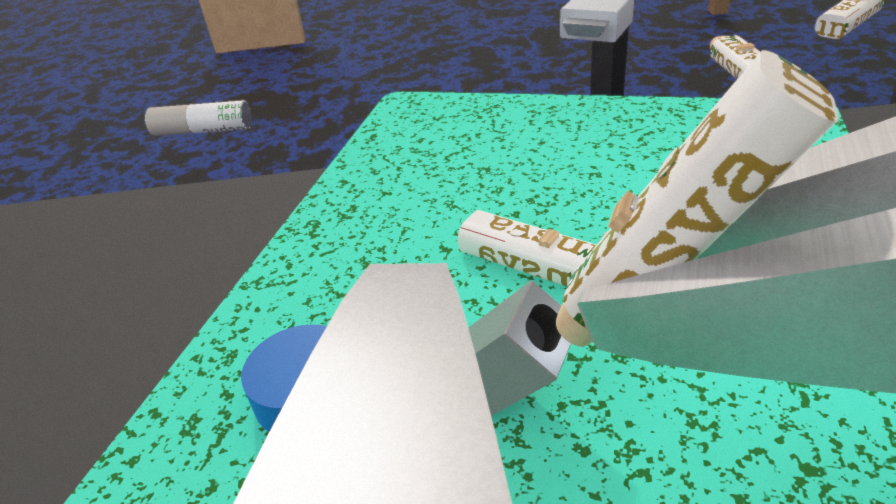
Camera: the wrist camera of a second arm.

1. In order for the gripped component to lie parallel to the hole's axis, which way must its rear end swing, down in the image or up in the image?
down
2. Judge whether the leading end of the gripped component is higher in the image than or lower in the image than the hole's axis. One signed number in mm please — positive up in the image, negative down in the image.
-2.9
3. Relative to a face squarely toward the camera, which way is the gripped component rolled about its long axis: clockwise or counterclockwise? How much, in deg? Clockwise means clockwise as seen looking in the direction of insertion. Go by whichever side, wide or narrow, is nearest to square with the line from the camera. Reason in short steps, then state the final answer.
Across its tip, its midline runs from (558, 313) to (591, 335)
Square to the camera, that would run from (560, 310) to (590, 337)
So it's rolled about 15° counterclockwise
So: counterclockwise, 15 degrees
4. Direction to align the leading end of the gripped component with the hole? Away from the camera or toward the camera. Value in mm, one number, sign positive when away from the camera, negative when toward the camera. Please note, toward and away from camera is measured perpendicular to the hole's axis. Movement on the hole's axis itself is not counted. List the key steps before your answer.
Tip at (575, 324), hole at (544, 327)
Gap along the axis ≈ 22.1 mm
Pushed straight in, it lands at (509, 365)
Its miss has a component of 50.2 px toward the camera
Scale that way ≈ 3.11 px/mm
Offset = 50.2 / 3.11 = 16.1 mm
So: 16.1
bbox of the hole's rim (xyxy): [525, 303, 562, 351]
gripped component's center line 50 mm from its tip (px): (761, 123)
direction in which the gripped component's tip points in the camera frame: [-0.41, 0.65, 0.64]
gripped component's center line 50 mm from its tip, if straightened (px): (811, 177)
